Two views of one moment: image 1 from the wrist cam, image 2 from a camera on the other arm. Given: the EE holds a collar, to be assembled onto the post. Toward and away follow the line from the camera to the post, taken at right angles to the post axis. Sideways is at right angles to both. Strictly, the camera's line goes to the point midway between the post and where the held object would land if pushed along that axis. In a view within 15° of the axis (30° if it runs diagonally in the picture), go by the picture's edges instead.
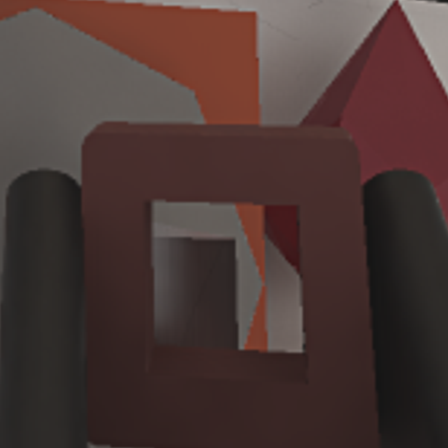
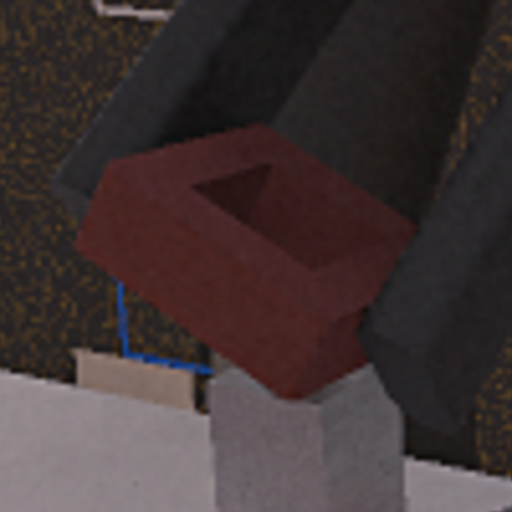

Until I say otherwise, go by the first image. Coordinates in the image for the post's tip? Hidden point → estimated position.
[179, 308]

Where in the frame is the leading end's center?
[225, 266]

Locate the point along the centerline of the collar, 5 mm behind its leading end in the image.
[224, 278]

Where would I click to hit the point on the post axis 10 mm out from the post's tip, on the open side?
[217, 322]

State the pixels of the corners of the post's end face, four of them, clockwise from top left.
[120, 236], [235, 238], [239, 383], [118, 384]

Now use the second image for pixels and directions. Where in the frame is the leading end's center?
[256, 291]

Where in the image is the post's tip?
[302, 368]

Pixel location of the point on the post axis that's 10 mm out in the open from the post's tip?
[296, 274]

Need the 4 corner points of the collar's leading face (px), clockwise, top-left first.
[66, 245], [229, 195], [431, 333], [289, 407]

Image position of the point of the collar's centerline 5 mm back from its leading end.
[275, 249]

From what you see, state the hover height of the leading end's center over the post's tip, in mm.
9.8 mm

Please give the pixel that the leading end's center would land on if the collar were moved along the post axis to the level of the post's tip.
[263, 384]

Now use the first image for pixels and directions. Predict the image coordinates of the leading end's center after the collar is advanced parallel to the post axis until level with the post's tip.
[189, 257]

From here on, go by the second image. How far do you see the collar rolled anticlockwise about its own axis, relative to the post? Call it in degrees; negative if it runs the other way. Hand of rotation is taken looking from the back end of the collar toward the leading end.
+3

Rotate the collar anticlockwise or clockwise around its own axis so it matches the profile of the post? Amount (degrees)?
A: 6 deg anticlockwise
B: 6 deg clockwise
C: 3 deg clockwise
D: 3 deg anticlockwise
C

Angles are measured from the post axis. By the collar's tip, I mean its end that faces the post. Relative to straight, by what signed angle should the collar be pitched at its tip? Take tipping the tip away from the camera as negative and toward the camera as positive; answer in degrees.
+10°

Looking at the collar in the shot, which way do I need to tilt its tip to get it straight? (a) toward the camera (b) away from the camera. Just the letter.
a

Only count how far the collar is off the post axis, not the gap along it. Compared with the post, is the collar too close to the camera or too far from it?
Too close

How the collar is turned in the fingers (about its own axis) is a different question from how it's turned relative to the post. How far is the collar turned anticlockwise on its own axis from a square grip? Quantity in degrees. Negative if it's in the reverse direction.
0

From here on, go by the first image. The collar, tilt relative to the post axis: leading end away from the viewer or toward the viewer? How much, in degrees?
Away, 24 deg

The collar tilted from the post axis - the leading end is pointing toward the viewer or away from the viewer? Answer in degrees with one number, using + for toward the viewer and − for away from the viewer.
-24
